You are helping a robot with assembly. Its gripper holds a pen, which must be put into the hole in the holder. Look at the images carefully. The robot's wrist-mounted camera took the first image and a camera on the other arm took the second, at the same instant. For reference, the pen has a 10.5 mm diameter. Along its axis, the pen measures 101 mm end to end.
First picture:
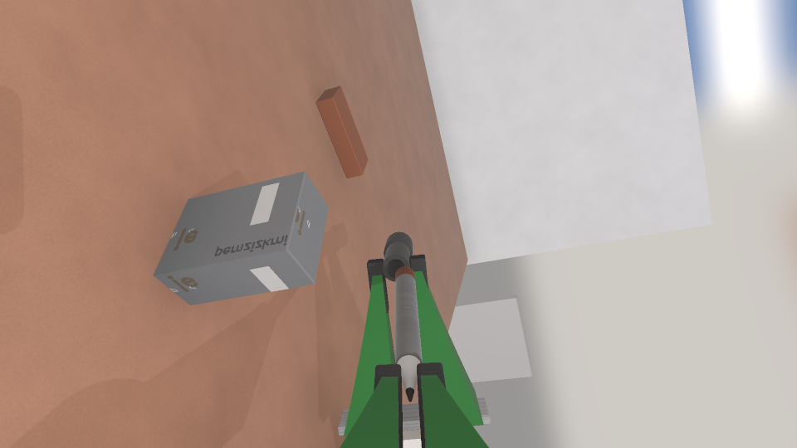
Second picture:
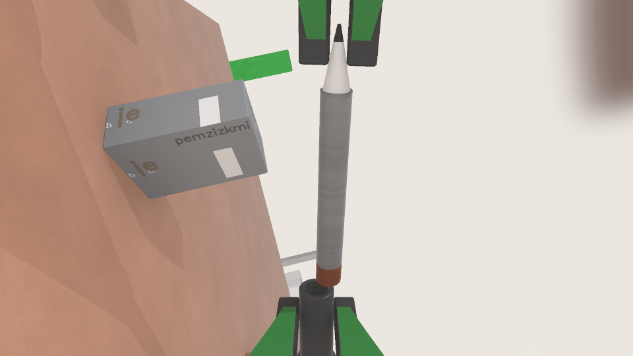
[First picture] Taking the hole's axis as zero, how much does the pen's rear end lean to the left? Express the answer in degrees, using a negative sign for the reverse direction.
-3.0

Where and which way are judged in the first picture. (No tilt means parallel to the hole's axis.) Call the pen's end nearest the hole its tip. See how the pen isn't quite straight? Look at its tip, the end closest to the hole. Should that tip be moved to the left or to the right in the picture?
Right

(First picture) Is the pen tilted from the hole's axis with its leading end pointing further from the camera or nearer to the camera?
nearer

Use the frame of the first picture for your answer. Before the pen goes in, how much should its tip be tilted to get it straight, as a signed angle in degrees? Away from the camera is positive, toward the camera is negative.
+9.3°

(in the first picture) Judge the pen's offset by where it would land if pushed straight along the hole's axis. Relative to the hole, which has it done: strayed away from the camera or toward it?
away
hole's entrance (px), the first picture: [395, 268]
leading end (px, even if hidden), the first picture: [405, 274]
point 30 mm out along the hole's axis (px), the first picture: [393, 284]
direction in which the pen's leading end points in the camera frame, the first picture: [0.00, -0.32, 0.95]
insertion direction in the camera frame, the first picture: [0.03, -0.16, 0.99]
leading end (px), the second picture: [328, 279]
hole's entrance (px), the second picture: [316, 287]
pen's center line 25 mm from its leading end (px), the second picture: [330, 231]
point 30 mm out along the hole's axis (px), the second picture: [316, 225]
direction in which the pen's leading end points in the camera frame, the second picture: [-0.02, 0.88, 0.47]
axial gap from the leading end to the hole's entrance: 5.7 mm
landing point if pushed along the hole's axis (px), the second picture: [328, 291]
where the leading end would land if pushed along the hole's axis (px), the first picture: [405, 271]
